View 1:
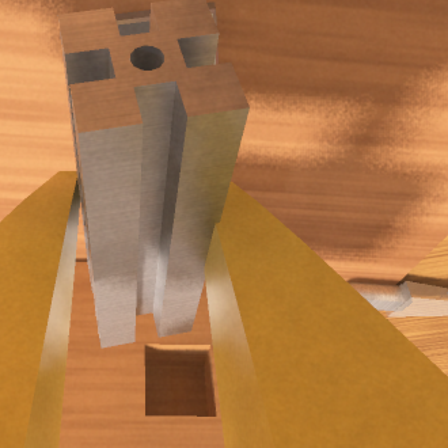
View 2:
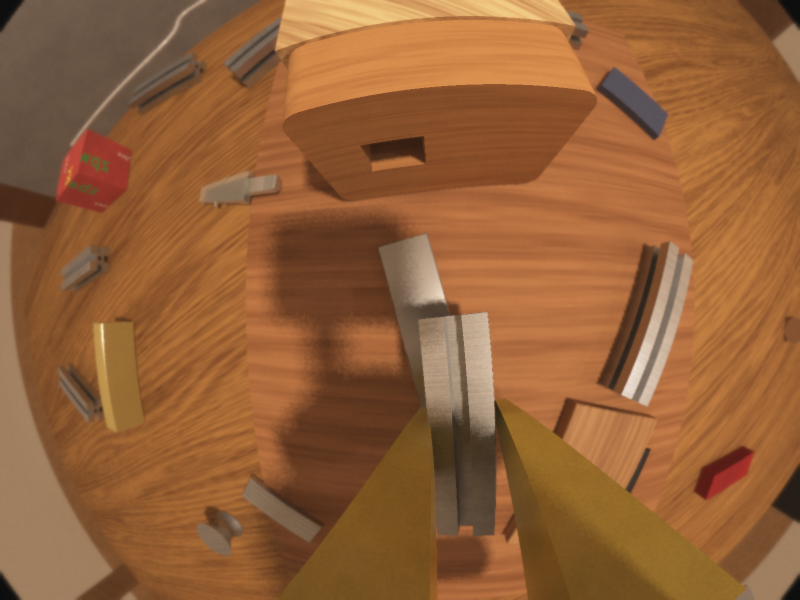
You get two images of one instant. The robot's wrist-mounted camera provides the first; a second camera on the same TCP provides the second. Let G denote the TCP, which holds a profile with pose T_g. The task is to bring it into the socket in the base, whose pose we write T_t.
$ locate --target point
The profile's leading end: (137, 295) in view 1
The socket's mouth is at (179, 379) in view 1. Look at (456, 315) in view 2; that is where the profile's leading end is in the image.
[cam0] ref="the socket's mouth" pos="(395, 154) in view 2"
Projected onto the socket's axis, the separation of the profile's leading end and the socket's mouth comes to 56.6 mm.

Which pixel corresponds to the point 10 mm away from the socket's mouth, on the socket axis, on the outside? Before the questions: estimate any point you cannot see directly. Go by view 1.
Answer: (181, 368)

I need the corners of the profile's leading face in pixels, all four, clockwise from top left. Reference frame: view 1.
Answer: (87, 262), (170, 248), (191, 331), (101, 348)

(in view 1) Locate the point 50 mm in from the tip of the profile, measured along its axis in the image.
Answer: (142, 176)

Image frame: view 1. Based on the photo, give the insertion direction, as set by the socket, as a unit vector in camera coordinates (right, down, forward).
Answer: [0.01, 0.65, 0.76]

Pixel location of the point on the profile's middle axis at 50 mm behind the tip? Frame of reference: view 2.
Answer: (466, 460)

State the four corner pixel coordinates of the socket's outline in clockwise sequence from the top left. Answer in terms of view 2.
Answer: (360, 145), (424, 136), (425, 164), (372, 171)

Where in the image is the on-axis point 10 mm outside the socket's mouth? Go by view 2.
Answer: (398, 180)

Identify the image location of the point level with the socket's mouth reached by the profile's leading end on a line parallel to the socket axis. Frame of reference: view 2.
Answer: (434, 151)

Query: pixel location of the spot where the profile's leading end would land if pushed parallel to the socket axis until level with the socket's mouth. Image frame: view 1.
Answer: (134, 374)

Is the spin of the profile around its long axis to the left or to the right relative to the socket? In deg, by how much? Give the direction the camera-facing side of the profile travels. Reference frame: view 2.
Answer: Left, 11°

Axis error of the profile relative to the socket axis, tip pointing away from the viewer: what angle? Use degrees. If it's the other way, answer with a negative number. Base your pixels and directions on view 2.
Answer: +2

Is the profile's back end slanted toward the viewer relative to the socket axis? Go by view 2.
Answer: Yes

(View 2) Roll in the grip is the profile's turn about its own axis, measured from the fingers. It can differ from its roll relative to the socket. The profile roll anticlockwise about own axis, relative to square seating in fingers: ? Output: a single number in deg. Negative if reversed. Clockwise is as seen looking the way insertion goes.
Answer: +11

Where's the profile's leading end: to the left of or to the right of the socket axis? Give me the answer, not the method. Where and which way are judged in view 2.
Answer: Right

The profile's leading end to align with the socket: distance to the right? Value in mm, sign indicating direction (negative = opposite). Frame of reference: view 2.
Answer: -13
